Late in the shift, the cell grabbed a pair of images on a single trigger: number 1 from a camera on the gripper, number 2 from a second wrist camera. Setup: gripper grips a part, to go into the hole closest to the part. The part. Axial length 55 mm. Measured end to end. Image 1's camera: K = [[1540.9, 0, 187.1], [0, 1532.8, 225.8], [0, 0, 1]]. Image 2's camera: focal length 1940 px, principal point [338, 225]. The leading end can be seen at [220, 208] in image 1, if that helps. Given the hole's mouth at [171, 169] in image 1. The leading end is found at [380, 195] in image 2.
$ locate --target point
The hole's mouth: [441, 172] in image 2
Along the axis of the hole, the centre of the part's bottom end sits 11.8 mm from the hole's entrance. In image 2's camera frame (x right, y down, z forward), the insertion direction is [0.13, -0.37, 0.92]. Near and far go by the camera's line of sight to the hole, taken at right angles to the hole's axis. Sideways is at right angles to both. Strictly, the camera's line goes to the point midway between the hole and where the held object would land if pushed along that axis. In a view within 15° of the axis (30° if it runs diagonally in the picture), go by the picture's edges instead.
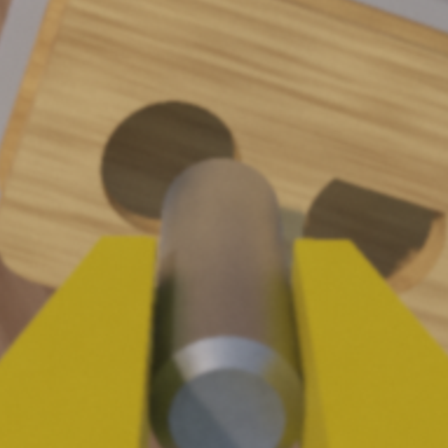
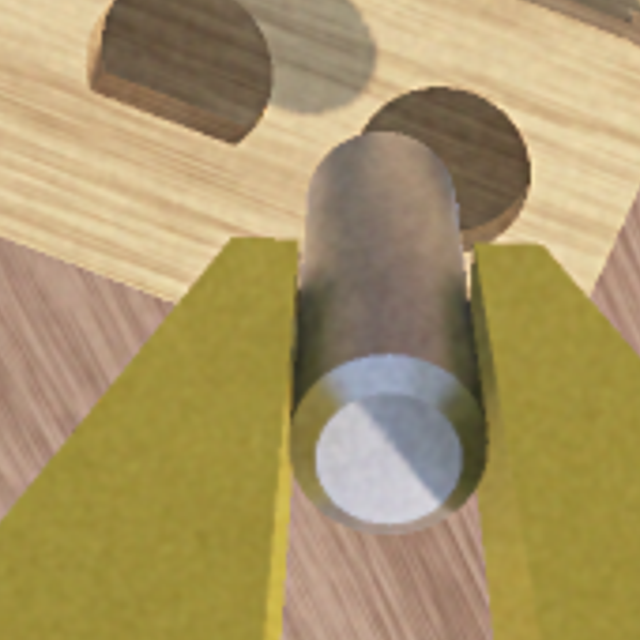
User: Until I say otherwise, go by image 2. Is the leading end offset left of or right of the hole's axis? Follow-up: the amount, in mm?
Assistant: 5 mm left

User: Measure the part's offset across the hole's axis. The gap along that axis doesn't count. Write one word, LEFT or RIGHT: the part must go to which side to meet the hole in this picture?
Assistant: RIGHT

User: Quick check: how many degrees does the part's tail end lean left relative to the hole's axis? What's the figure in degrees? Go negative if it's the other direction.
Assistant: -6

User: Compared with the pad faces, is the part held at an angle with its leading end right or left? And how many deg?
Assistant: 0°

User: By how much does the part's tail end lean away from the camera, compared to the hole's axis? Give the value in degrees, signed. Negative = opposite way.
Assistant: -3

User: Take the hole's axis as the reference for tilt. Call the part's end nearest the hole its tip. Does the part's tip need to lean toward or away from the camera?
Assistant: It needs to lean toward the camera.
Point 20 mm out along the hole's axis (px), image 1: [188, 218]
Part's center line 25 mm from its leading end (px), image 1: [223, 287]
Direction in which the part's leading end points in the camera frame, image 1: [0.01, -0.35, 0.94]
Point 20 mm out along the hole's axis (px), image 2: [423, 246]
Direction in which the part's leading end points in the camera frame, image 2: [0.01, -0.35, 0.94]
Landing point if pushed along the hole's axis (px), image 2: [393, 154]
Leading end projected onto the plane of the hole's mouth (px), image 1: [208, 180]

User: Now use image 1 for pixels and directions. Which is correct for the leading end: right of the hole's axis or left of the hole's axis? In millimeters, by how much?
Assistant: 4 mm right

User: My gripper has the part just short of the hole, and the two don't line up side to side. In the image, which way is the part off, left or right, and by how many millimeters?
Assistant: Right, 4 mm
